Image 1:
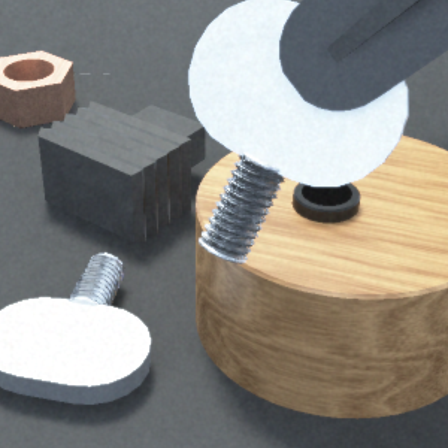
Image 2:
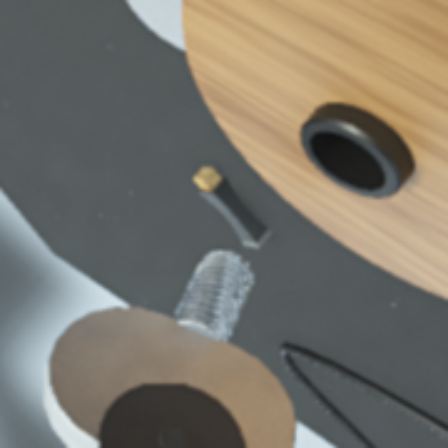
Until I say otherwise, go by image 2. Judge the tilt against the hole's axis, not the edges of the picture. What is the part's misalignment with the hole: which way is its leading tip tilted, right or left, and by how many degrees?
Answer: Left, 11 degrees

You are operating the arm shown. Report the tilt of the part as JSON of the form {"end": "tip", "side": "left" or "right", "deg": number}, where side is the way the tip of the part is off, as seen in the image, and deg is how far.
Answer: {"end": "tip", "side": "left", "deg": 11}

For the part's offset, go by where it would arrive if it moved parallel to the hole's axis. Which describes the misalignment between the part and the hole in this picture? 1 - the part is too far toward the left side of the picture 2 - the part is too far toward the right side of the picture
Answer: 1

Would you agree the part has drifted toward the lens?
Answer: No

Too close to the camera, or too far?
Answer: Too far.

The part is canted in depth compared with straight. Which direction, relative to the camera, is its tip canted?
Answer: Away from the camera

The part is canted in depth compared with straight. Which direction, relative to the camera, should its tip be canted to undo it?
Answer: Toward the camera

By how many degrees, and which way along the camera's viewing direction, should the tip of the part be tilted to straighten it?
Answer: 30° toward the camera
